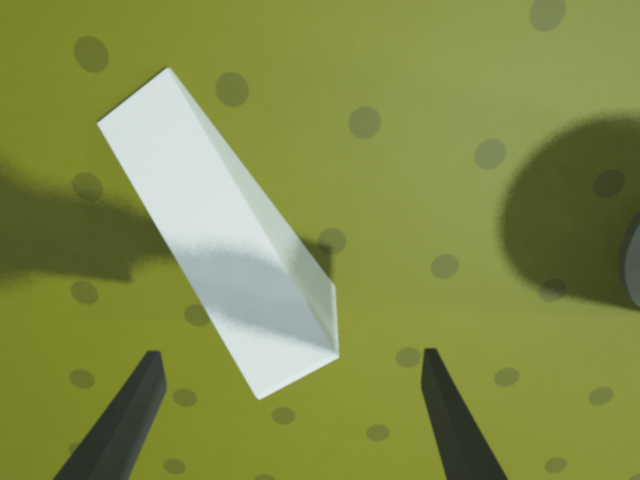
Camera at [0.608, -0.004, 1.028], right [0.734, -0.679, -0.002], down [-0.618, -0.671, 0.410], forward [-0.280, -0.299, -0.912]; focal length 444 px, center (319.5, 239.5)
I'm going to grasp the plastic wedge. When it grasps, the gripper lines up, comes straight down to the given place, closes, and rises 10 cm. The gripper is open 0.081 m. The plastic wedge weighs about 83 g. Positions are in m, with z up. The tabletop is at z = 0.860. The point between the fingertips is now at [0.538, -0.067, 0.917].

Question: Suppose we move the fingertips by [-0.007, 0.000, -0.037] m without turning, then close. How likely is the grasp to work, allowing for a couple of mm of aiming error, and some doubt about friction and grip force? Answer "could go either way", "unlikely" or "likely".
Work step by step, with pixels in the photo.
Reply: Open fingertips: [183, 315] and [389, 313]
Their height above the table: 0.021 m
Way in: clear.
The fingers overlap it by 0.027 m from their tips.
Width at the pads: 0.045 m
Once gripped, the pads press on it about 10° from head-on.
Weight: about 83 g
Center of mass: [245, 257], 0.028 m horizontally from the middle of where it's gripped
The pads can hold that.
Answer: likely

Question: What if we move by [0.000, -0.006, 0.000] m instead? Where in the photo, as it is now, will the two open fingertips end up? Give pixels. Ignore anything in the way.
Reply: [179, 379] and [434, 377]

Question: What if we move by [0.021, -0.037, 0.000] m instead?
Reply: [294, 399] and [544, 397]
